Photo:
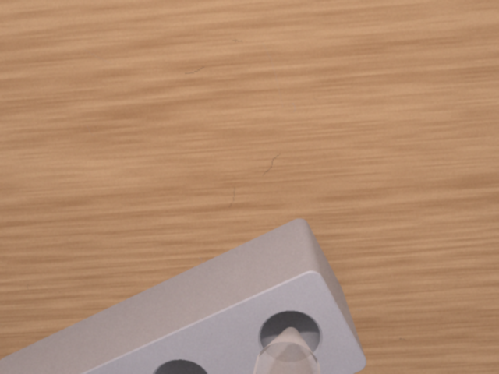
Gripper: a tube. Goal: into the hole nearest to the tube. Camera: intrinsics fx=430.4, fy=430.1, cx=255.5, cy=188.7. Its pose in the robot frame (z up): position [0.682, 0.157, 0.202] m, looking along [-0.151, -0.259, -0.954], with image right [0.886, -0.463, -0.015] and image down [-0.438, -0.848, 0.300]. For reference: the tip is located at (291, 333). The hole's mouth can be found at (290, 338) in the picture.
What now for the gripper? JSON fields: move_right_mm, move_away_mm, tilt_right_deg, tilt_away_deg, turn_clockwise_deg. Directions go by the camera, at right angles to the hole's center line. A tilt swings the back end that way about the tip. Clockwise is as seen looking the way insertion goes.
{"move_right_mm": -0.6, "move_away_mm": 4.2, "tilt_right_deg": 7, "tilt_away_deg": 1, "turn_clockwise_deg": 0}
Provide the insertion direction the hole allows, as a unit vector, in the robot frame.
[0.00, 0.00, -1.00]
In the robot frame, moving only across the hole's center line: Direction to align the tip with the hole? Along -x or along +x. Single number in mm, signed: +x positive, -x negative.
-2
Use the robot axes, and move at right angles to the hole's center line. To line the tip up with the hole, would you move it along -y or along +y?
-y
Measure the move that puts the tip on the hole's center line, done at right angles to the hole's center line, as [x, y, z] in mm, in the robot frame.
[-2.1, -3.7, 0.0]
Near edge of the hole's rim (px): (287, 312)
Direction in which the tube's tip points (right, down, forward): [0.14, -0.30, 0.94]
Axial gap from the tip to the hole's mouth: 3 mm
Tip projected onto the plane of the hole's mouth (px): (290, 329)
